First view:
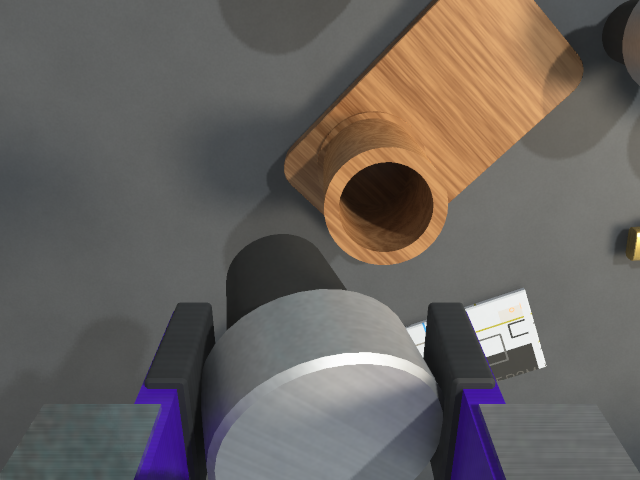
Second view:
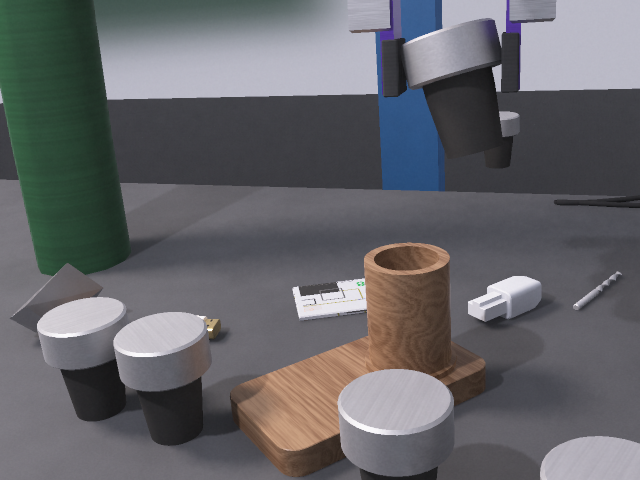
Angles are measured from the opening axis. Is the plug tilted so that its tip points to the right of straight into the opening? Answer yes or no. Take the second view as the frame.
yes
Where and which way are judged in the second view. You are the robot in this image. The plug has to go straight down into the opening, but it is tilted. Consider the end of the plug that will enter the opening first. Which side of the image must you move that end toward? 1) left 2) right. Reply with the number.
1
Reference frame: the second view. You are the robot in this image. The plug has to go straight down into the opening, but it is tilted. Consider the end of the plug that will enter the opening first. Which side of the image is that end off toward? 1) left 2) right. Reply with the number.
2
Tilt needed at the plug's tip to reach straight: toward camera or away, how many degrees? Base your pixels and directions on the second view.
Away, 11°
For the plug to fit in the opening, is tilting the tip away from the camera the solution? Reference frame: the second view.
Yes
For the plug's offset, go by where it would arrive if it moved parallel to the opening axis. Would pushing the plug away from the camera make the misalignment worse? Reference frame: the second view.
No
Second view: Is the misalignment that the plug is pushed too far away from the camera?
No
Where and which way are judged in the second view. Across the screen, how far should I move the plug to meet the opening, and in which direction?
26.7 mm to the left
